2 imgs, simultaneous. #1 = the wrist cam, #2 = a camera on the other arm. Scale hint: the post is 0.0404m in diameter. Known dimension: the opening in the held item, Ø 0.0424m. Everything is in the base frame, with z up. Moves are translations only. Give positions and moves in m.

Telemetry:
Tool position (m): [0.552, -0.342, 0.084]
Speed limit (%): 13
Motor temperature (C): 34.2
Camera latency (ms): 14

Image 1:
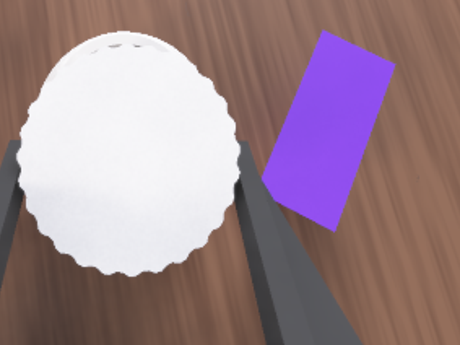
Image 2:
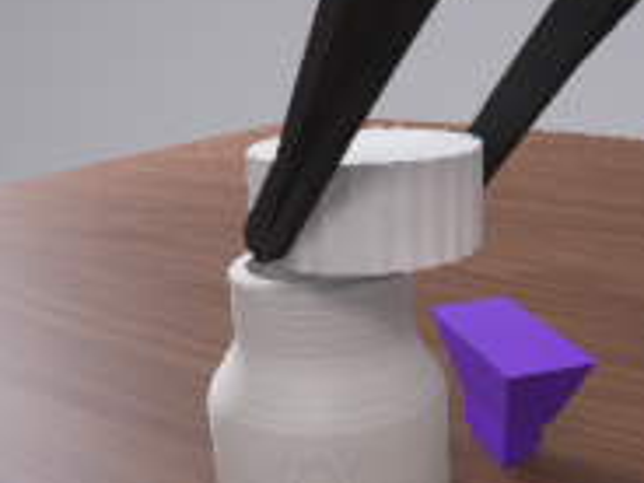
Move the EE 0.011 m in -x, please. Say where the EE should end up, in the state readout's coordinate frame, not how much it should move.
[0.541, -0.342, 0.084]

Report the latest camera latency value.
14 ms
